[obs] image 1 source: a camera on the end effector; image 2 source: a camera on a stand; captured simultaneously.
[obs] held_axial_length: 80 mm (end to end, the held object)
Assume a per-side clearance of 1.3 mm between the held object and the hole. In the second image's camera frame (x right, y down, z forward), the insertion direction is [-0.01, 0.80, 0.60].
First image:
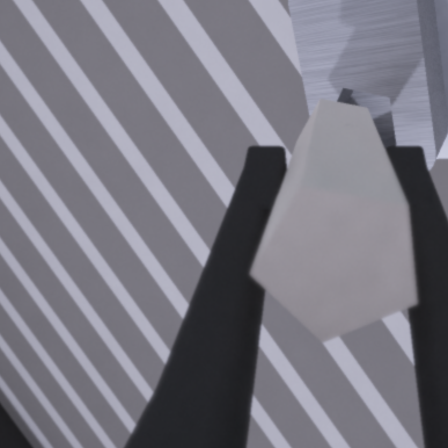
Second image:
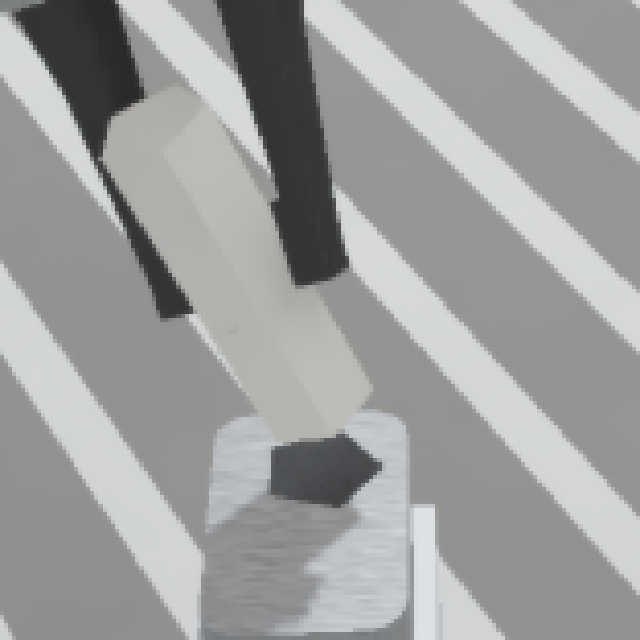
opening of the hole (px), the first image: (361, 124)
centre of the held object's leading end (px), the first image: (337, 135)
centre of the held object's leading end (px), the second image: (321, 406)
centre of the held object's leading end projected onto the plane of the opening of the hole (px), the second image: (327, 474)
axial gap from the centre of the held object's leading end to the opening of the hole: 19.5 mm
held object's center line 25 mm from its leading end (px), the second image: (271, 323)

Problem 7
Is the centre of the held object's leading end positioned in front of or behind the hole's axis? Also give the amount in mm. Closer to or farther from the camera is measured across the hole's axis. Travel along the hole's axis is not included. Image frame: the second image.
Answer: in front, 2.1 mm

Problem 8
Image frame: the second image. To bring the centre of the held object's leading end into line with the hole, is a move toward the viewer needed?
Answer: no
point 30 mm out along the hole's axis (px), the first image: (330, 151)
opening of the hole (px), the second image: (321, 469)
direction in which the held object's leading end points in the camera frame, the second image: [0.35, 0.72, 0.60]
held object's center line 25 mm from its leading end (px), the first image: (337, 156)

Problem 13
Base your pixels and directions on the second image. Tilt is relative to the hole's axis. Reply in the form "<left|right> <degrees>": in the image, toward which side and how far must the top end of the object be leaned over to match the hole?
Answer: right 21

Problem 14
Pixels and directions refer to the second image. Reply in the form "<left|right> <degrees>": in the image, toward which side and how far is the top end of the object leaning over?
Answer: left 21

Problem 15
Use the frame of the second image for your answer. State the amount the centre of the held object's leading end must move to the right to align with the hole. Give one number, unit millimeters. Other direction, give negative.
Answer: -1.1

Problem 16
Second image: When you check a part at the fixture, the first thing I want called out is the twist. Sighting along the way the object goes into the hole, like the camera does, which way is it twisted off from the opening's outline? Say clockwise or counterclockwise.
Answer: clockwise
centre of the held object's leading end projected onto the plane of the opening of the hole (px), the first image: (356, 119)
